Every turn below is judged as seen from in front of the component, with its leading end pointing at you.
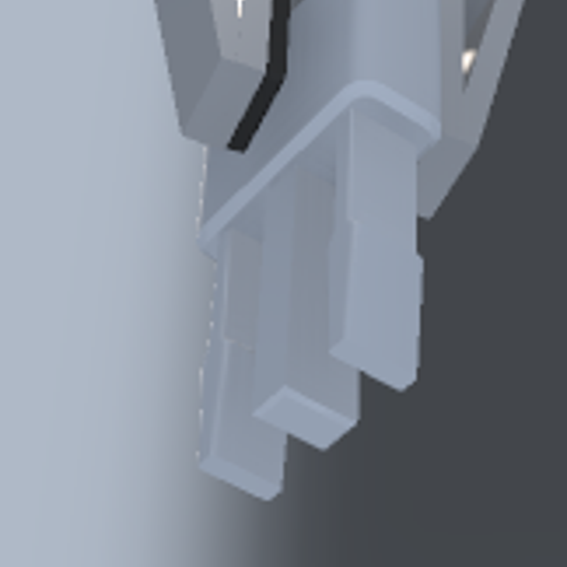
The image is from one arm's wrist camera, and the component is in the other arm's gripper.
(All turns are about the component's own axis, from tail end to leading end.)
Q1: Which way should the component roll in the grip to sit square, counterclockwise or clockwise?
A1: counterclockwise
